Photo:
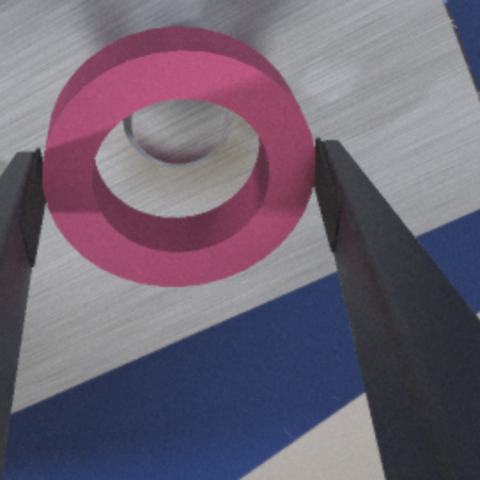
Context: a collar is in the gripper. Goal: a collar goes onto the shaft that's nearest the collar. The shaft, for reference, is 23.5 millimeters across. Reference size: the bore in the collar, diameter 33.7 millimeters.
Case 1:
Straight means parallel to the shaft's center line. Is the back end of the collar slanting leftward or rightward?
It slants rightward.

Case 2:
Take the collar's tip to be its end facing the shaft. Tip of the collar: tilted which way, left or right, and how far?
4° to the left

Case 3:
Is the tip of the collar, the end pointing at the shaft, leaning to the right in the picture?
No

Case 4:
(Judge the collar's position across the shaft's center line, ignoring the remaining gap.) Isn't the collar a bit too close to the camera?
No
